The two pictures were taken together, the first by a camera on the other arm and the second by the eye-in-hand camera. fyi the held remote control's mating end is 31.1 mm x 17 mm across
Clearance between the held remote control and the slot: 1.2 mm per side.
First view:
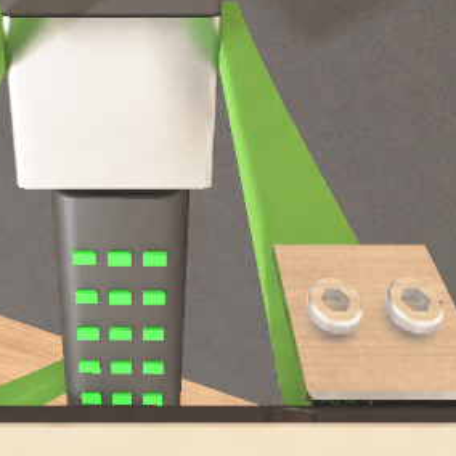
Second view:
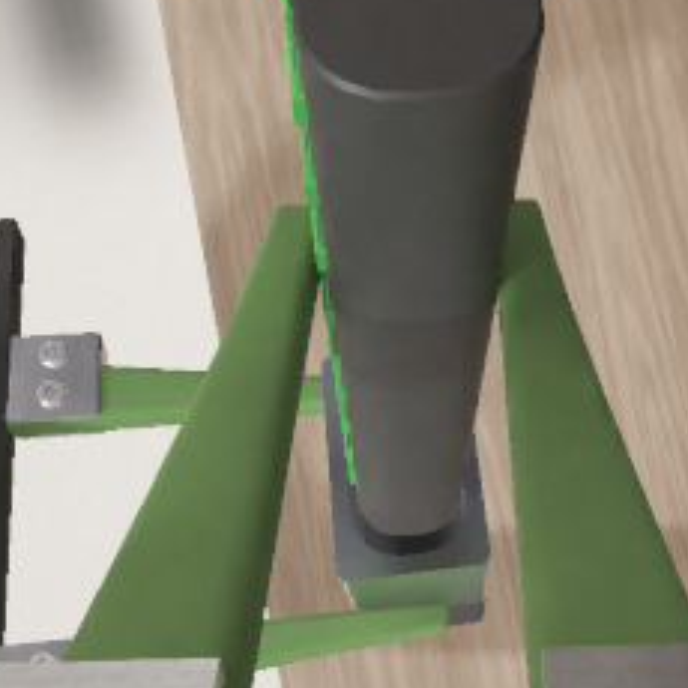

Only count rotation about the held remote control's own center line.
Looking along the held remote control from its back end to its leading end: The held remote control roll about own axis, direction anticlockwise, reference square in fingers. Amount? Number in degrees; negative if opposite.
+6

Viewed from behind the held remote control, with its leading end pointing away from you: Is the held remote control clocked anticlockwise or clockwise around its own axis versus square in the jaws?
Anticlockwise

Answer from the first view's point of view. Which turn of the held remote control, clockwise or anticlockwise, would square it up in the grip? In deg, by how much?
Anticlockwise, 6 degrees

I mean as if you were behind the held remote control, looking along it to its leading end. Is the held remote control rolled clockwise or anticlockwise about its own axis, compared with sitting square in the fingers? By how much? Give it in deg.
Anticlockwise, 6 degrees
